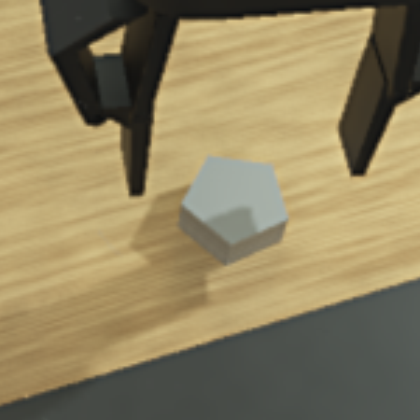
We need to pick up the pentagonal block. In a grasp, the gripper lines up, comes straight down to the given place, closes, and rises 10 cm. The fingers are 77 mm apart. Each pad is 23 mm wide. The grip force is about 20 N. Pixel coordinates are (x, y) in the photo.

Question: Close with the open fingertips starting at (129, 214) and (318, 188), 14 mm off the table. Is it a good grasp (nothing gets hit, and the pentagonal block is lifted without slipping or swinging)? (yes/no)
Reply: yes
